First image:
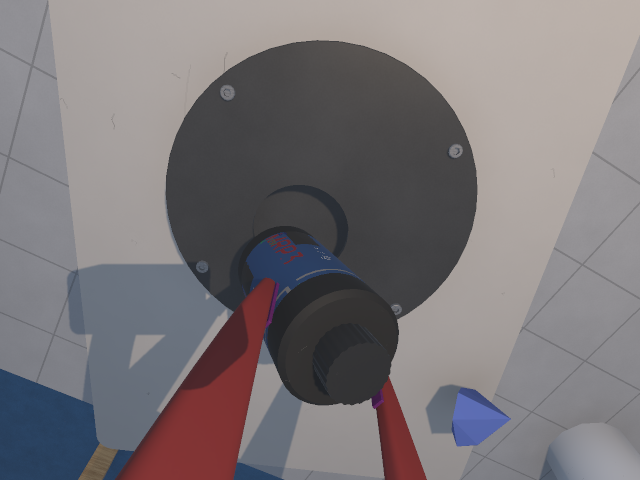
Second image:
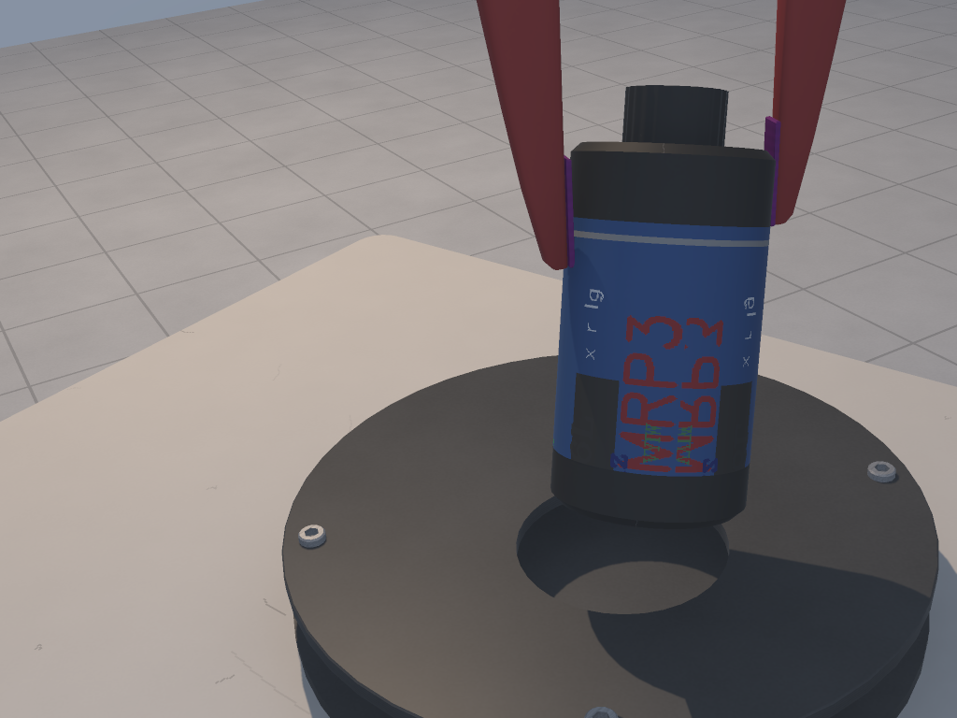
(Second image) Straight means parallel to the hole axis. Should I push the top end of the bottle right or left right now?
Left
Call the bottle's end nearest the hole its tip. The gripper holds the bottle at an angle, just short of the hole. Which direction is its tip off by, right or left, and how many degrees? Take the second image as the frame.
Left, 4.4 degrees
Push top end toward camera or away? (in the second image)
toward
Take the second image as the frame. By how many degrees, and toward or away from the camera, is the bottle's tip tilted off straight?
21.0 degrees, toward the camera.
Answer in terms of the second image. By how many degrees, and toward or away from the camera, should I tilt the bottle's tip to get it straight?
21.0 degrees, away from the camera.
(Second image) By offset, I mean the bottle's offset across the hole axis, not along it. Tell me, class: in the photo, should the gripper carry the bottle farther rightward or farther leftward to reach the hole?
It should carry it farther leftward.
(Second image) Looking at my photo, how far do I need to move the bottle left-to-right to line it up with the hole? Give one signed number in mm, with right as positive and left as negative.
-6 mm
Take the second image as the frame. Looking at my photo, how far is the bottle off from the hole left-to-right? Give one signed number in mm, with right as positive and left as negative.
+6 mm
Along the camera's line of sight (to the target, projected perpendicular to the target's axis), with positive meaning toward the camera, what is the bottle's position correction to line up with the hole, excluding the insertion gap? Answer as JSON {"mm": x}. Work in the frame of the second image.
{"mm": -12}
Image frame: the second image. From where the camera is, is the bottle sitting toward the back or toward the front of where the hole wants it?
front
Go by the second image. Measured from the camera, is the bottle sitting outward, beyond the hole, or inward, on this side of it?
Inward
